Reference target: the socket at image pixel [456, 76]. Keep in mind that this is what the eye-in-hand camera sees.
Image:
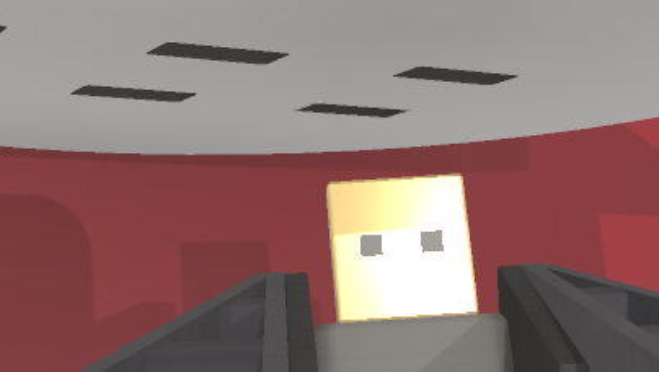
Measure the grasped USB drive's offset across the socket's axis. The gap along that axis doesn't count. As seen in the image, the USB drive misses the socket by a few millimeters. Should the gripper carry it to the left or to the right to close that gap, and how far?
To the right, 6.7 mm
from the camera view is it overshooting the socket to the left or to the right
to the left
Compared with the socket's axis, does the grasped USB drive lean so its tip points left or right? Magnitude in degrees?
Left, 2°
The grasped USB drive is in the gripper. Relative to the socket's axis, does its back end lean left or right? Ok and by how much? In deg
Right, 2°
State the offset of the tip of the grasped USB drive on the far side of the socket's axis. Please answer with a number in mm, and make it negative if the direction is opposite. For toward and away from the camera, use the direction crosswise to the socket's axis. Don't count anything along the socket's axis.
-9.8
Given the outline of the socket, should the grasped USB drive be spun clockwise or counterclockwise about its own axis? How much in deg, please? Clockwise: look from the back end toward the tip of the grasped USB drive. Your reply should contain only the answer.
Clockwise, 30°
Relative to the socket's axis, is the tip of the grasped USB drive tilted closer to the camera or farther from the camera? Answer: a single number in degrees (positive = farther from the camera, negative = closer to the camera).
0
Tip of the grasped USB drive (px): [392, 181]
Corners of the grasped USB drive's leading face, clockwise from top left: [327, 181], [462, 172], [456, 180], [325, 189]
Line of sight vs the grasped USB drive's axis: 82°
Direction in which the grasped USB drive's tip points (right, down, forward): [-0.06, -0.94, 0.33]
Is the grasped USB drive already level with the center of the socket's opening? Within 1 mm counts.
No
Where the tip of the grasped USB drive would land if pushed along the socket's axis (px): [384, 58]
